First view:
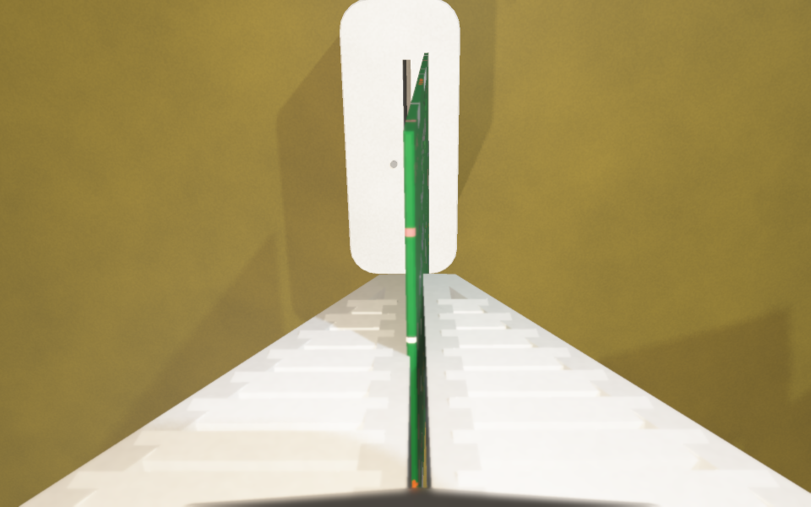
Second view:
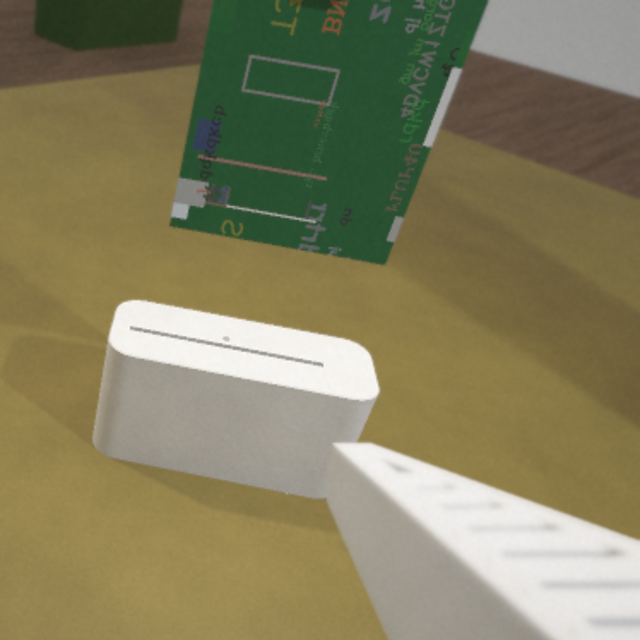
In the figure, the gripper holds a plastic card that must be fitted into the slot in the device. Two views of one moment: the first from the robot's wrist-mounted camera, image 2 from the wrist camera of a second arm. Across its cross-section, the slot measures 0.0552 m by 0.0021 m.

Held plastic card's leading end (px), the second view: (276, 245)
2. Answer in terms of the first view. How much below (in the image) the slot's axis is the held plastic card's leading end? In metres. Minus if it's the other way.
-0.005
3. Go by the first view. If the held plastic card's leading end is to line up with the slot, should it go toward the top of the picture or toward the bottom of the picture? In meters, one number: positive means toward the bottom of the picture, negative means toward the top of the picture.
0.005
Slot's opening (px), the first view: (408, 164)
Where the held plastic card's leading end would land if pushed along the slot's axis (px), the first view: (426, 146)
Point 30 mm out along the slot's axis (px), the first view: (404, 194)
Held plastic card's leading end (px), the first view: (427, 179)
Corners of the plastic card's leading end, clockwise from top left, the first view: (424, 59), (428, 59), (429, 285), (425, 285)
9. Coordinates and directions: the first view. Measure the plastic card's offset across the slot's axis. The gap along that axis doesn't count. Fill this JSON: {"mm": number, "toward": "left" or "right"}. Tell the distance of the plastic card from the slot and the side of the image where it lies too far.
{"mm": 5, "toward": "right"}
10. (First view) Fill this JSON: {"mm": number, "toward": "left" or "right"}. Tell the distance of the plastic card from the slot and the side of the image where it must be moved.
{"mm": 5, "toward": "left"}
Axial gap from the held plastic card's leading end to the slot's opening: 0.034 m
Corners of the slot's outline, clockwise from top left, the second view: (131, 326), (322, 362), (322, 366), (130, 329)
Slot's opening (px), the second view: (226, 346)
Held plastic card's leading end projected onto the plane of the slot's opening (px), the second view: (242, 359)
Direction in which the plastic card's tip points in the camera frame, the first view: [0.05, -0.36, 0.93]
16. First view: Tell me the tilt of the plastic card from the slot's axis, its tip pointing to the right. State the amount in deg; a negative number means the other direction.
1
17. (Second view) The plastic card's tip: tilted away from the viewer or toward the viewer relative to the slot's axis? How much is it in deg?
1° toward
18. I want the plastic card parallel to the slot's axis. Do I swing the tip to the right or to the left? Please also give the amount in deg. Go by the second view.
0°
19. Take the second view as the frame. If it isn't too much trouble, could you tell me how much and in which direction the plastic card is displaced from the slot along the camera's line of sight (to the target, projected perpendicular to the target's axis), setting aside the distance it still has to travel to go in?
4 mm toward the camera
